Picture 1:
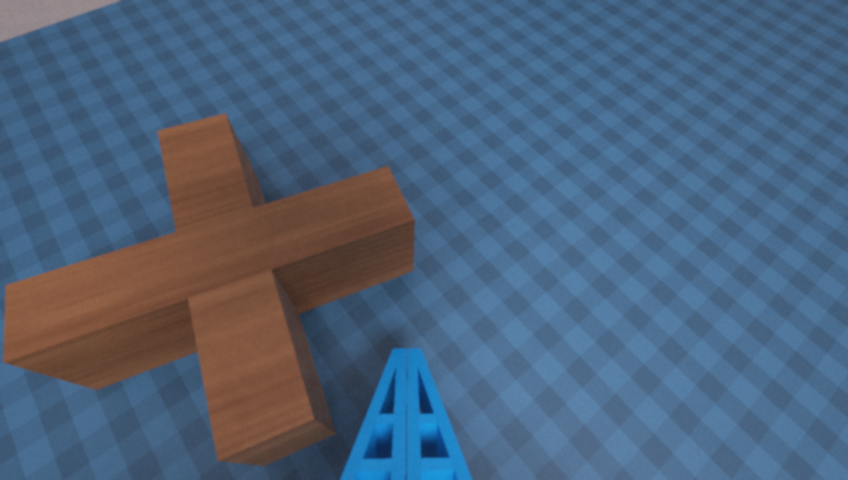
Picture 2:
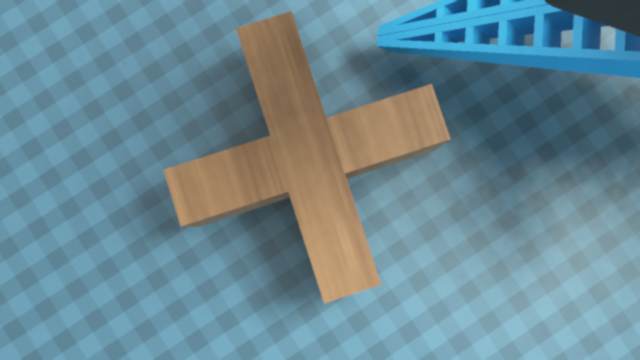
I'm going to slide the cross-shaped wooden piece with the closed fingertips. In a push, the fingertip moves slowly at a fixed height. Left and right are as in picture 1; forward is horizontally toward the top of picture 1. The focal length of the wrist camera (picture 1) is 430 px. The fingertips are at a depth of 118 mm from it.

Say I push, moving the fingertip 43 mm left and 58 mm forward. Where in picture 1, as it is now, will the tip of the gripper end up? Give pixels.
[282, 186]

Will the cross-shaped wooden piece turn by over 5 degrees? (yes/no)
yes

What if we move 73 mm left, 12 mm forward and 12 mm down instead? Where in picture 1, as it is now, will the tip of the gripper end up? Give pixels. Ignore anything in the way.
[168, 328]

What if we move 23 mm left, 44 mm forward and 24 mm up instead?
[325, 178]

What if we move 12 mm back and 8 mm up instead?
[406, 403]

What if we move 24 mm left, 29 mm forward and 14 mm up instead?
[324, 242]

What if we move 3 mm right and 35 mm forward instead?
[417, 248]
